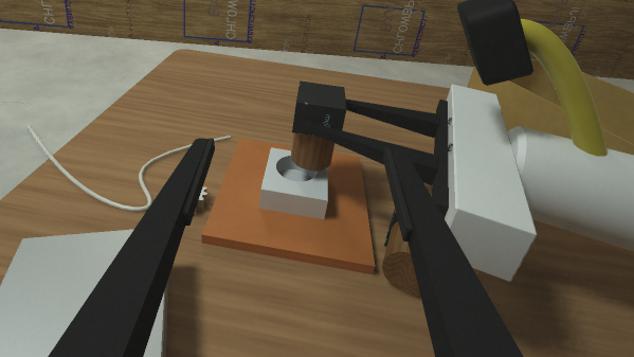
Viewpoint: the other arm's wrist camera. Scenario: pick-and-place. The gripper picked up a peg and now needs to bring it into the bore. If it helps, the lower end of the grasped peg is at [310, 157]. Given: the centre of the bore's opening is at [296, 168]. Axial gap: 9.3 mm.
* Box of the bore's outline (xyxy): [276, 155, 316, 181]
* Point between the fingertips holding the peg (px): [313, 111]
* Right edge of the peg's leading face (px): [331, 161]
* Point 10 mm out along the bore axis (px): [298, 157]
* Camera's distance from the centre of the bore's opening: 28.9 cm
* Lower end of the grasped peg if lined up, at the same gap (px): [298, 157]
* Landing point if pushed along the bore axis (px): [309, 167]
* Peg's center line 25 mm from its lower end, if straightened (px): [315, 129]
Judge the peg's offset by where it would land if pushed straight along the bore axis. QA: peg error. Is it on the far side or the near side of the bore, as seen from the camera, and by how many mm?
Far side, 3.3 mm
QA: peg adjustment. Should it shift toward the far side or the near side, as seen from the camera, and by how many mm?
Near side, 3.3 mm
